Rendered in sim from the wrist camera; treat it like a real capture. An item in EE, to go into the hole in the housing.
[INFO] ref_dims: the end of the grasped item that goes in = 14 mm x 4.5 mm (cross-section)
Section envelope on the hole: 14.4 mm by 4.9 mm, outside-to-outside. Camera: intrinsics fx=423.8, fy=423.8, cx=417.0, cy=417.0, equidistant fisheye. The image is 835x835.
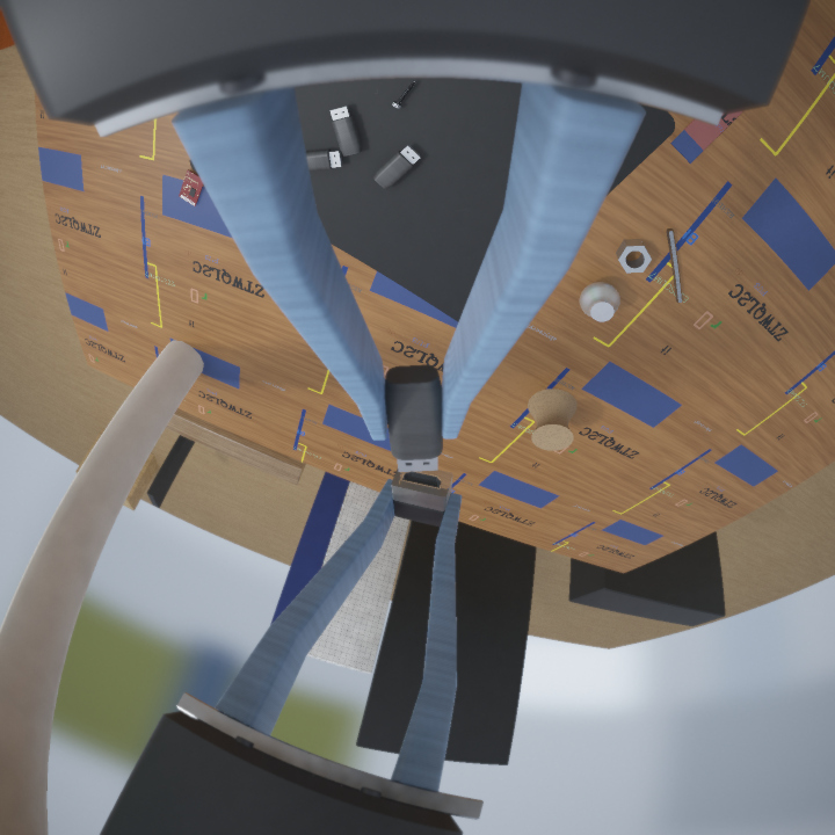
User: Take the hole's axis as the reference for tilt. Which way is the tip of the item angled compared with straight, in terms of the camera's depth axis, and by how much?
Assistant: Toward the camera, 4°
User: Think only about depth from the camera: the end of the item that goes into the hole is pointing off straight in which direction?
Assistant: Toward the camera
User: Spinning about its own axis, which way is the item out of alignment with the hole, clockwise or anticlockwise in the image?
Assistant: It's out anticlockwise.
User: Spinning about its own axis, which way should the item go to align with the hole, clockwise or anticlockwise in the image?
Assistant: It should go clockwise.
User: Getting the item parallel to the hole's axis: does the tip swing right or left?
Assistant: Left
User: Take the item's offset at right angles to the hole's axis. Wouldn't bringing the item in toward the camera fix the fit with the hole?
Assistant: No
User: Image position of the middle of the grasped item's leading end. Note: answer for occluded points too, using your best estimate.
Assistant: (418, 467)
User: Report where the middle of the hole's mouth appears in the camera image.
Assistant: (422, 479)
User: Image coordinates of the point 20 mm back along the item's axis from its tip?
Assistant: (415, 426)
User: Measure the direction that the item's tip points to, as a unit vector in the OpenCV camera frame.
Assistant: [0.04, 0.75, 0.66]
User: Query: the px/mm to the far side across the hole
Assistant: 2.1
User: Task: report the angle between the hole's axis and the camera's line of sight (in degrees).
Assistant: 36
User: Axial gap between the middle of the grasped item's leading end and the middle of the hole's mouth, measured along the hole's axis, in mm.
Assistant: 8.6 mm
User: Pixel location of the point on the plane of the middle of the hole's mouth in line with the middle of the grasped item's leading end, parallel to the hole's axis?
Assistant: (418, 481)
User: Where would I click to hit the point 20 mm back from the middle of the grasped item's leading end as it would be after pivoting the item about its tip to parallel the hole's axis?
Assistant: (417, 429)
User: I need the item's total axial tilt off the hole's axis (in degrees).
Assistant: 4
